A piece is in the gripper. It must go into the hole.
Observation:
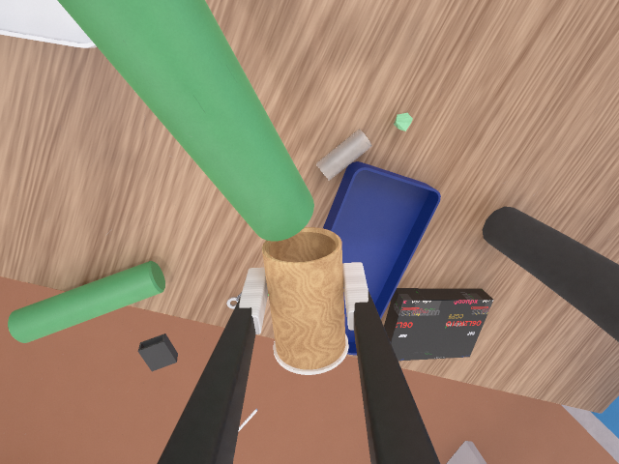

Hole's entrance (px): (301, 243)
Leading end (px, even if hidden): (284, 214)
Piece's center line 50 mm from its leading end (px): (232, 139)
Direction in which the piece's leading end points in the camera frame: [0.33, 0.53, 0.78]
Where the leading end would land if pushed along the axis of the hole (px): (286, 239)
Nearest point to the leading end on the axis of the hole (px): (299, 217)
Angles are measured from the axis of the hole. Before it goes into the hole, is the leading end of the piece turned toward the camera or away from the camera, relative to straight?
away
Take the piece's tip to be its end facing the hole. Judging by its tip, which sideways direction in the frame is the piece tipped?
Right
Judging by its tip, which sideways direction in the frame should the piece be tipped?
Left
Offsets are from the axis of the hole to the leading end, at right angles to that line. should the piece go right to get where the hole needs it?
yes
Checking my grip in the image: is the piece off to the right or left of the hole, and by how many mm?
Left, 7.1 mm
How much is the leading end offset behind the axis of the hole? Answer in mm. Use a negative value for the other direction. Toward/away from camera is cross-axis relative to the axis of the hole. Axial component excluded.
5.7
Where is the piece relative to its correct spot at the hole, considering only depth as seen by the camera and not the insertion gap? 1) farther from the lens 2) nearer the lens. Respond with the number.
1
